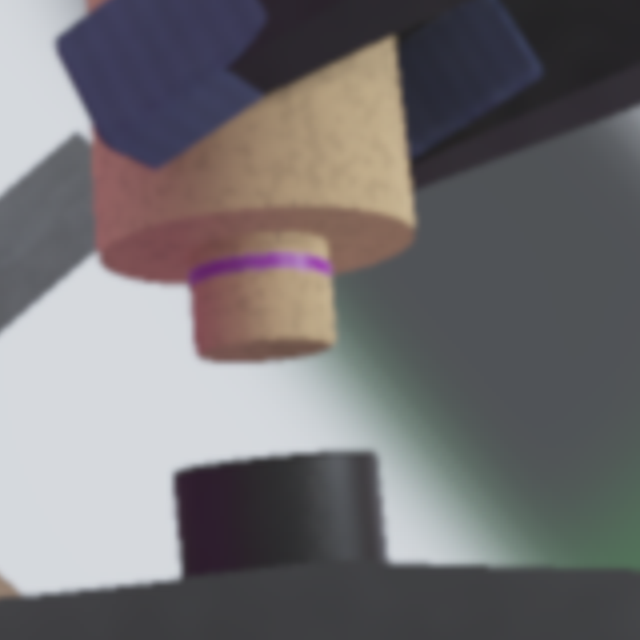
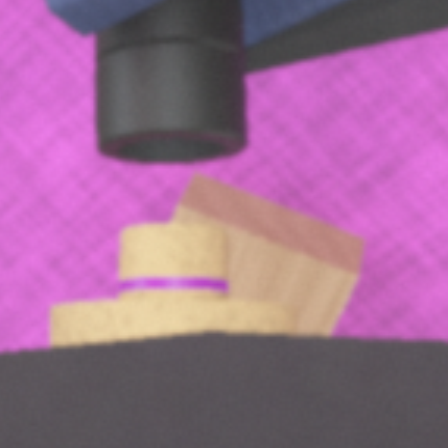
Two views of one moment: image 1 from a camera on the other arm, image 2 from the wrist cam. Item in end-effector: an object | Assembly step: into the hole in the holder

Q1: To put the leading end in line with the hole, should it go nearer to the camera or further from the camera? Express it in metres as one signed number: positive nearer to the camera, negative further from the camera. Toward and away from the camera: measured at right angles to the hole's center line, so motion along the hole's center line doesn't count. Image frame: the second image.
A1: 0.000
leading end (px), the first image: (265, 351)
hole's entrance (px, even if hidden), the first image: (274, 461)
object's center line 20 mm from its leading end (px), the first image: (246, 128)
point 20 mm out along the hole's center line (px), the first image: (252, 230)
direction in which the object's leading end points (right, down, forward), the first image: [0.09, 0.98, -0.16]
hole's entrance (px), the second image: (172, 150)
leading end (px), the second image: (174, 231)
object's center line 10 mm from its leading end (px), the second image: (174, 319)
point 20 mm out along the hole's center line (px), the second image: (176, 325)
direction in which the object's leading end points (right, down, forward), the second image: [0.00, -0.98, 0.20]
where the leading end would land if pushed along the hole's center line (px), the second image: (172, 150)
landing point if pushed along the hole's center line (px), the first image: (275, 461)
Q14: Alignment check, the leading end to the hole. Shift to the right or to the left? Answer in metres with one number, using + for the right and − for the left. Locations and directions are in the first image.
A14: 0.000
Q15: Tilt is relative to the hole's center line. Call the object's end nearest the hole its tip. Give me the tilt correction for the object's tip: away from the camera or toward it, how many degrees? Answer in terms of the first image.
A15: Away from the camera, 2°
